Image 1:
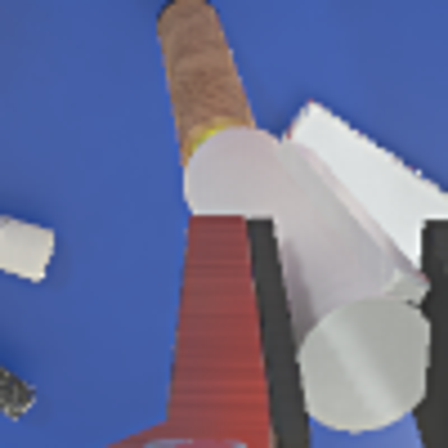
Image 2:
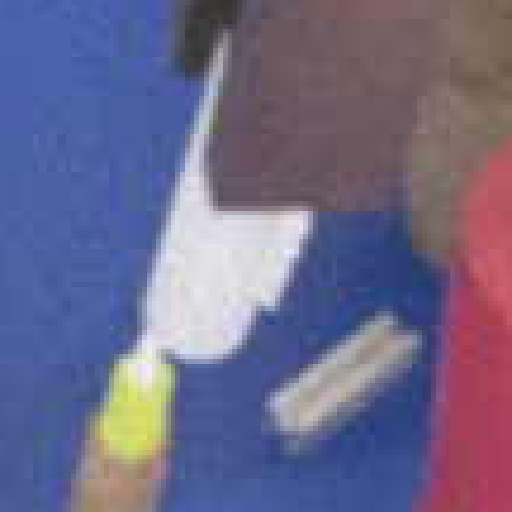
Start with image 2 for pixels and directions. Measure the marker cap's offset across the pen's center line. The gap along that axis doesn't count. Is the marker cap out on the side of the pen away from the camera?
Yes

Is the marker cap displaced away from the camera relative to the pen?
Yes

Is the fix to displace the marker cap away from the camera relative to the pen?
No

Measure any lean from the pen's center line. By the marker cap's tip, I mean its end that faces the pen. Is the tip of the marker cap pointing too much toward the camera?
No

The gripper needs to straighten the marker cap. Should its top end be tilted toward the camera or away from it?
away

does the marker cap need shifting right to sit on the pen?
no

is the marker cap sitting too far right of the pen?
yes

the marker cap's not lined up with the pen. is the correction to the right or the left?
to the left
